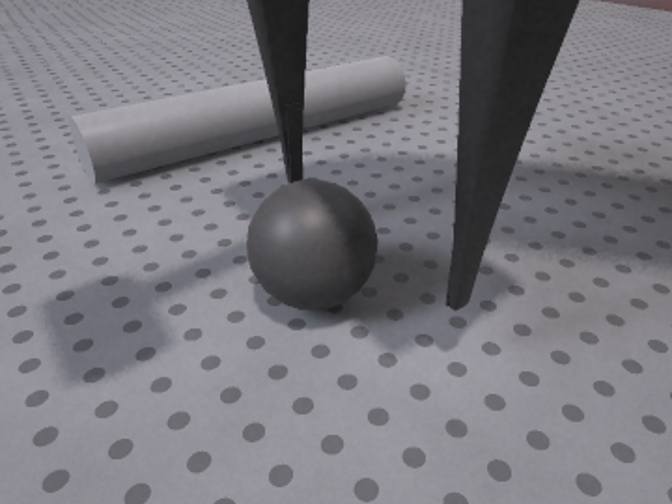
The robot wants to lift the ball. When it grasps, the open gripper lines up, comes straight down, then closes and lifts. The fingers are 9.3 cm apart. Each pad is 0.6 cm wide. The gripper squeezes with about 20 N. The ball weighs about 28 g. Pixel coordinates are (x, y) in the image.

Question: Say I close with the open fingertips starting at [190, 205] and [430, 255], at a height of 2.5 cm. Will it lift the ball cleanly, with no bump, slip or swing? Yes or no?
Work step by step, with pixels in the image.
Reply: Way in: clear.
The fingers overlap it by 2.0 cm from their tips.
Width at the pads: 4.3 cm
Once gripped, the pads press on it about 15° from head-on.
Weight: about 28 g
Center of mass: [312, 244], 0.4 cm horizontally from the middle of where it's gripped
The pads can hold that.
Answer: Yes
